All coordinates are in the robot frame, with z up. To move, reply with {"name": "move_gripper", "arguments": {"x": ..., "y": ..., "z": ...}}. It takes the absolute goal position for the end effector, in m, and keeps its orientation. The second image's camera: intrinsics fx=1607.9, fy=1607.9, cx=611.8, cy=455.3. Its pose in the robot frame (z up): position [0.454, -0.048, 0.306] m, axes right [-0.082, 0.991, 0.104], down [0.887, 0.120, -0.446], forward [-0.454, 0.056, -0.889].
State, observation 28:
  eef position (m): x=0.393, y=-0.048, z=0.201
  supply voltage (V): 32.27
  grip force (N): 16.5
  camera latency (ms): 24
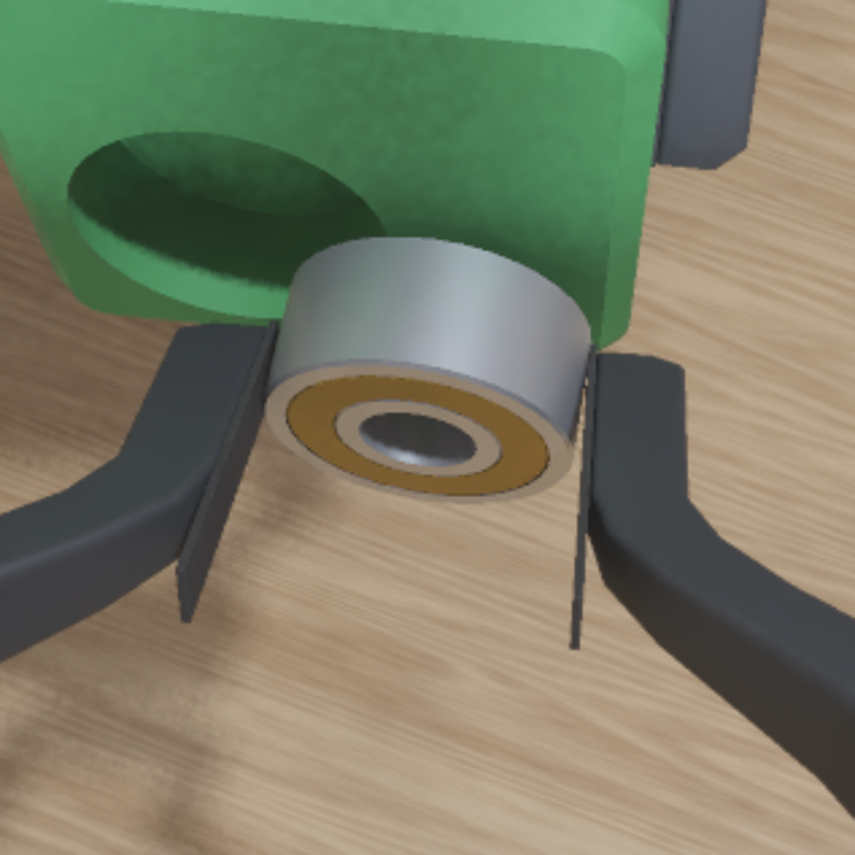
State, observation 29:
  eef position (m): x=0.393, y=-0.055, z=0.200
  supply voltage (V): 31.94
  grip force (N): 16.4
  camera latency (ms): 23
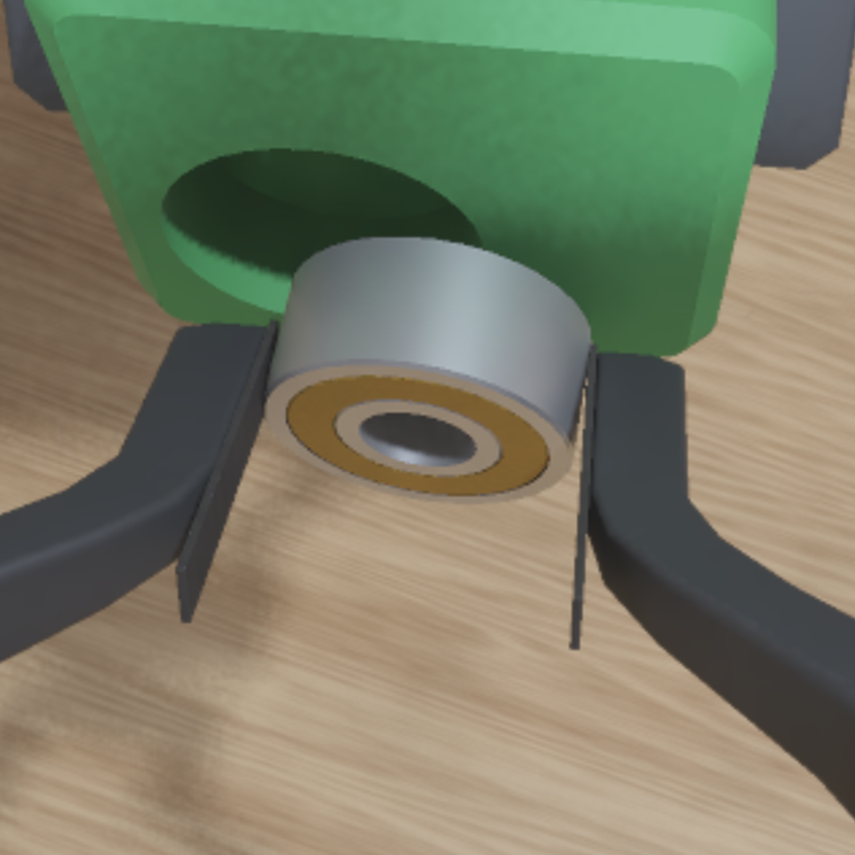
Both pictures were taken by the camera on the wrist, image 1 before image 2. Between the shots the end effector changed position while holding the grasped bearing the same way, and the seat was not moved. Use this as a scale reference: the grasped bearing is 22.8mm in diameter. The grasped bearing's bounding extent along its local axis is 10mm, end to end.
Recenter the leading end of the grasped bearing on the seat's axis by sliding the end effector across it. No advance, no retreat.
{"name": "move_gripper", "arguments": {"x": 0.393, "y": -0.064, "z": 0.205}}
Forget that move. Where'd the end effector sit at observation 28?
x=0.393, y=-0.048, z=0.201
